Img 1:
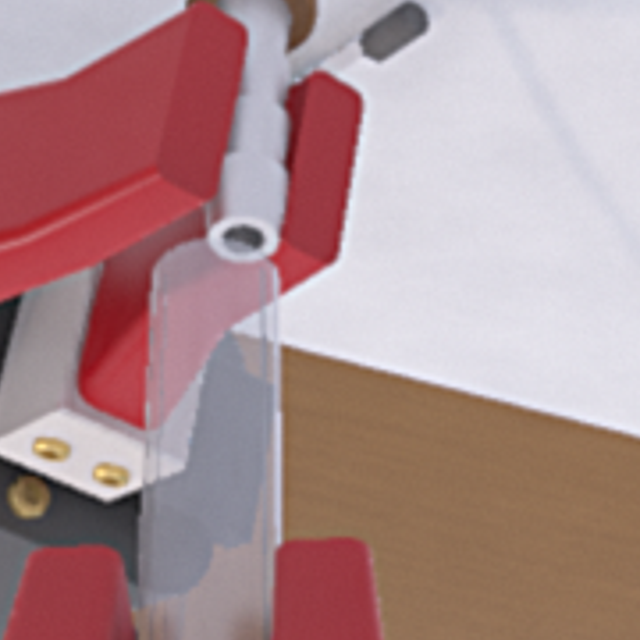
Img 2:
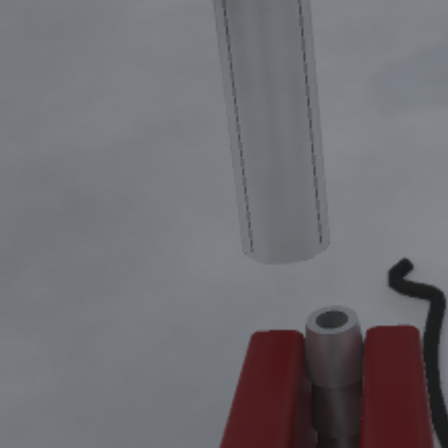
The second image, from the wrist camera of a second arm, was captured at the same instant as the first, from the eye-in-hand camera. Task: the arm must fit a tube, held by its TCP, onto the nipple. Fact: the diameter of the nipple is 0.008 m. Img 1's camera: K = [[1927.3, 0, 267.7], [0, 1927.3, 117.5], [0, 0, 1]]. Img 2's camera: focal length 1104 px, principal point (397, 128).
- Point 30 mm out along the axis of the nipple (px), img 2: (306, 85)
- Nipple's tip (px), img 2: (331, 319)
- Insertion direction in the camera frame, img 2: [0.07, 0.92, 0.39]
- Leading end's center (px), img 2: (286, 244)
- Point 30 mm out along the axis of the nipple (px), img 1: (233, 529)
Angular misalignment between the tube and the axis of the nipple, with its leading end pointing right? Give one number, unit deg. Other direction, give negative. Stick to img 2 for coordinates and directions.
-1
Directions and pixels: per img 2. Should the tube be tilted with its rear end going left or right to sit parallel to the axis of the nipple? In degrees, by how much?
Left, 1 deg
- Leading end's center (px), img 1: (215, 277)
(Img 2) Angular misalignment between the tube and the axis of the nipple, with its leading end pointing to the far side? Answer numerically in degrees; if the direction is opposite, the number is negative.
-1
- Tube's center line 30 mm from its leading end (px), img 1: (210, 592)
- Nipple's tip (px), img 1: (243, 239)
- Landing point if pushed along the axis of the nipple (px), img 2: (294, 308)
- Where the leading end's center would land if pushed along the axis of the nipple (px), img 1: (219, 199)
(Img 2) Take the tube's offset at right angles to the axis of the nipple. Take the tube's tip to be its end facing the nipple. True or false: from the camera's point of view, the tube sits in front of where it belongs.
False
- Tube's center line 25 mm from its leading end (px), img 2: (266, 44)
